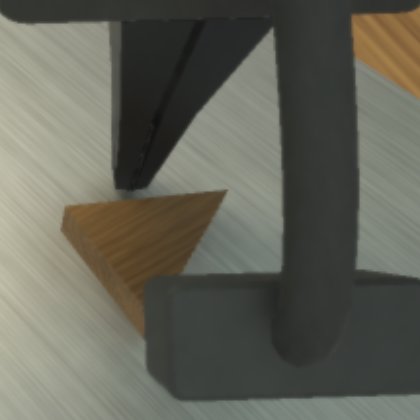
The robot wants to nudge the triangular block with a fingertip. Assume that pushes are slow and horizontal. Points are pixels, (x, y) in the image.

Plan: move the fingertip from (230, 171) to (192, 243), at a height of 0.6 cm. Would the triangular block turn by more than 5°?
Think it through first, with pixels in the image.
In the image, it goes mostly down.
The center of mass is at (144, 247). Projected to the push's height, it's at (143, 251).
The push's line passes right of the center of mass.
Pushing down, right of the center of mass, turns it clockwise.
Answer: Yes.
